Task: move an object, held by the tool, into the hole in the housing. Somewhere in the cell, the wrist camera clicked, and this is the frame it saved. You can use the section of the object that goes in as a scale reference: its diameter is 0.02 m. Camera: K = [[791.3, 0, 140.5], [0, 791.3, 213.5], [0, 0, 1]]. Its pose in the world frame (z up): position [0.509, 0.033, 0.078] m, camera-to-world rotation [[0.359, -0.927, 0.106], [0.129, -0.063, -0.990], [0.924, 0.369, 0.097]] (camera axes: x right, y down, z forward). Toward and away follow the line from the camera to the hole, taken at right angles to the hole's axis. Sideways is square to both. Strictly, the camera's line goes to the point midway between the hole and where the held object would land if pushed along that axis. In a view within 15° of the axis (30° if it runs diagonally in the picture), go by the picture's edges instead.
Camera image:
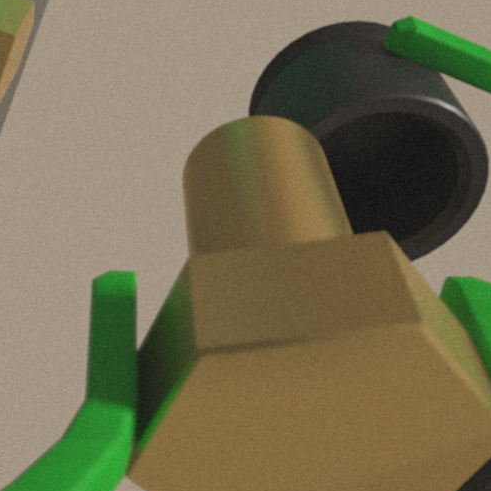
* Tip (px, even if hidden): (253, 174)
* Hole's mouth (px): (377, 192)
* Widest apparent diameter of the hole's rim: 171 px
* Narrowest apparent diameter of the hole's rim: 128 px
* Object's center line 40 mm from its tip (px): (302, 400)
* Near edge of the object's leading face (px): (233, 123)
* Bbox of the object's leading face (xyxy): [189, 119, 316, 224]
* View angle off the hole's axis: 39 degrees
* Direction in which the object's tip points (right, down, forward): [-0.01, -0.60, 0.80]
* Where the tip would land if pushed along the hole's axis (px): (250, 163)
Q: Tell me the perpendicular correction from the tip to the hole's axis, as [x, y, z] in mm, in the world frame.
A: [3.5, -1.0, 19.3]
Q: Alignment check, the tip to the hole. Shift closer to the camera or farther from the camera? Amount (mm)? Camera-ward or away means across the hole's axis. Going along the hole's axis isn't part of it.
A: Farther, 11.8 mm
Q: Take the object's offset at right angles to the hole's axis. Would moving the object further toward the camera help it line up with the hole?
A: No
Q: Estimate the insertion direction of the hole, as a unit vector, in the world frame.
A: [0.64, -0.75, -0.15]
